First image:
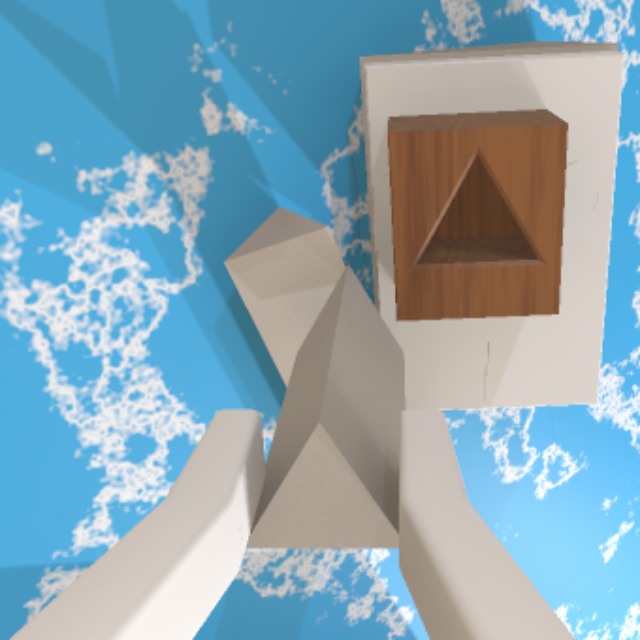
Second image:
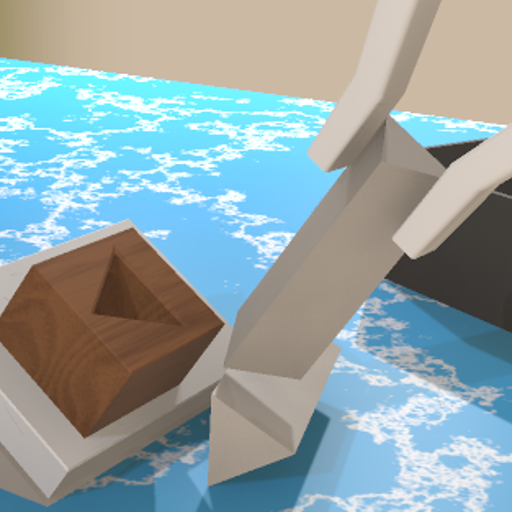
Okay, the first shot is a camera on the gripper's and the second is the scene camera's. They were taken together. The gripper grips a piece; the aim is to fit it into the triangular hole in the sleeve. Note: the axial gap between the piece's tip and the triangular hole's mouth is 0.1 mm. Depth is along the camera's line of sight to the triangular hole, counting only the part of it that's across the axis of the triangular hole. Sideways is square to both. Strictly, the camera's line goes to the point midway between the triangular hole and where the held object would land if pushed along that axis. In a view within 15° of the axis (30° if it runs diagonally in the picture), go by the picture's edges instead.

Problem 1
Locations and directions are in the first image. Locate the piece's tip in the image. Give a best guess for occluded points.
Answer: (349, 324)
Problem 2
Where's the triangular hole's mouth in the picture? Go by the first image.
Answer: (477, 228)
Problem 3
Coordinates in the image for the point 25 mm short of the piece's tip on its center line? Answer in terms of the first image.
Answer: (343, 367)
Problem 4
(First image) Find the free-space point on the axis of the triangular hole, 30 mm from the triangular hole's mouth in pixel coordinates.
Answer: (492, 268)
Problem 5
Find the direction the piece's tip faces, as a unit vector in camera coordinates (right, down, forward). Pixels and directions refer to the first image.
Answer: [0.00, -0.43, 0.90]
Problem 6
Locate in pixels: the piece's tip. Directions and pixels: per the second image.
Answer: (254, 352)
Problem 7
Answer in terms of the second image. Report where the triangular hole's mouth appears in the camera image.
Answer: (132, 294)
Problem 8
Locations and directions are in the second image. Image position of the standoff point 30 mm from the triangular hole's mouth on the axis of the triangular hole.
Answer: (185, 217)
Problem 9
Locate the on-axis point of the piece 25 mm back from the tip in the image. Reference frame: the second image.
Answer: (301, 291)
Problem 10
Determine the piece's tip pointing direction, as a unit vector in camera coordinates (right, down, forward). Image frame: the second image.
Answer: [-0.49, 0.73, 0.47]
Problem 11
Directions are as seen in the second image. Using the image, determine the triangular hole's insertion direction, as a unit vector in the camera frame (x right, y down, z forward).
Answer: [-0.49, 0.73, 0.47]
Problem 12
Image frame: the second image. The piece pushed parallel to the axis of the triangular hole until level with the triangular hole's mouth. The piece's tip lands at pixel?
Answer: (253, 352)
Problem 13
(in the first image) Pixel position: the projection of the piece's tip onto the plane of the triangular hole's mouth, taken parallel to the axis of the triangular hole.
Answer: (349, 323)
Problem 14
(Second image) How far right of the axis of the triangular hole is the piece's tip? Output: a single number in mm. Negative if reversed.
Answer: 36.1
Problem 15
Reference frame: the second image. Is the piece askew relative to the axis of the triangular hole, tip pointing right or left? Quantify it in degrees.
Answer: 0°
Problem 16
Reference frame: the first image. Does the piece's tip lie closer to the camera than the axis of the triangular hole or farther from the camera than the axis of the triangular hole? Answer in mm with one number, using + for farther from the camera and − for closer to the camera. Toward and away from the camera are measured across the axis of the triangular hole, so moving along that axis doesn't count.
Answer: 21.5
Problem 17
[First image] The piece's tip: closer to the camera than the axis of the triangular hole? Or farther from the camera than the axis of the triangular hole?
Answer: Farther
